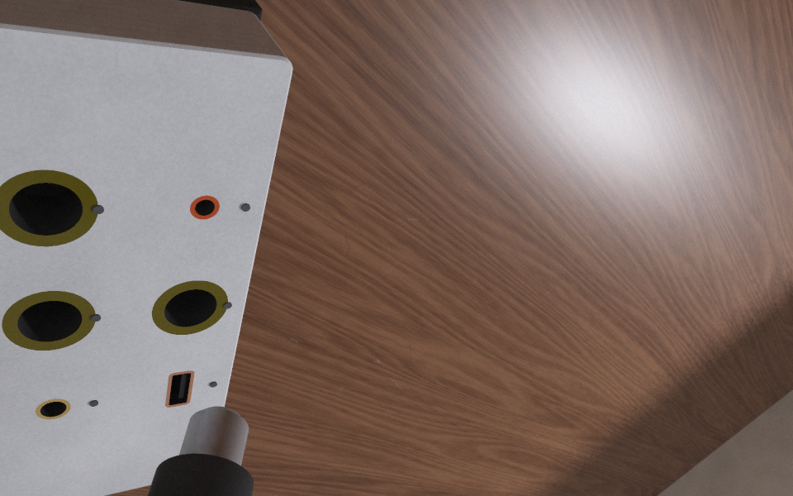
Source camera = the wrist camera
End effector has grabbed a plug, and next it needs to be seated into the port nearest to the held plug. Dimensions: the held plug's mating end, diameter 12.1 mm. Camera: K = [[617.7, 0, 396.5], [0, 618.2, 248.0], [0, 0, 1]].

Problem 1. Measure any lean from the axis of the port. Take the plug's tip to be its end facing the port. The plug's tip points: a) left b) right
b
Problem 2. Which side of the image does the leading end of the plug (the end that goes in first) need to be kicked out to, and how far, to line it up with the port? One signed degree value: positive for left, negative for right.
25°
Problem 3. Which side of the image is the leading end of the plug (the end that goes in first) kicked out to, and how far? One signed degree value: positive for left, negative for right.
-25°
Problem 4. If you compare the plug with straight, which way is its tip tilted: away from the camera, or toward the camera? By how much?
Away from the camera, 3 degrees
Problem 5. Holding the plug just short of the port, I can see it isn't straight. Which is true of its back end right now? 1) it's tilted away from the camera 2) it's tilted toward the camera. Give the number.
2
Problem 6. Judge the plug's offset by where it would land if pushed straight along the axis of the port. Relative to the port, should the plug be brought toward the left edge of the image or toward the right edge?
It should be brought toward the right edge.
